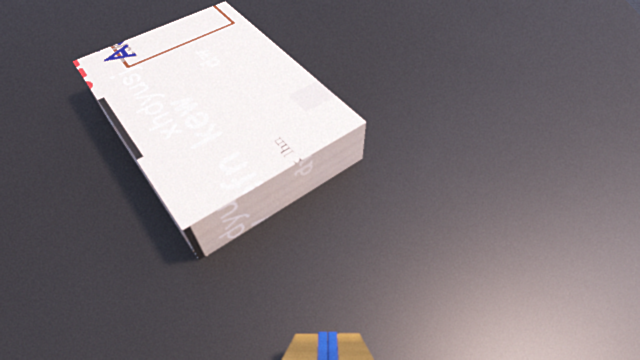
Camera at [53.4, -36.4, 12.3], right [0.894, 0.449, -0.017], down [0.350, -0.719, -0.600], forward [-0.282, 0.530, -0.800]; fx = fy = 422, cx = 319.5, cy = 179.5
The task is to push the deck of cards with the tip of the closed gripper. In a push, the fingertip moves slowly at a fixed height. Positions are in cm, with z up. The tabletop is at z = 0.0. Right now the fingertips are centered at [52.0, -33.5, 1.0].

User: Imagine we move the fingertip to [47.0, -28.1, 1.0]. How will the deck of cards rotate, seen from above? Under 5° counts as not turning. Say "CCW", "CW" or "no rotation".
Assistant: CCW

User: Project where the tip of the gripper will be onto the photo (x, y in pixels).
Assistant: [268, 142]

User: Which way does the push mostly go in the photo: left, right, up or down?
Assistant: up
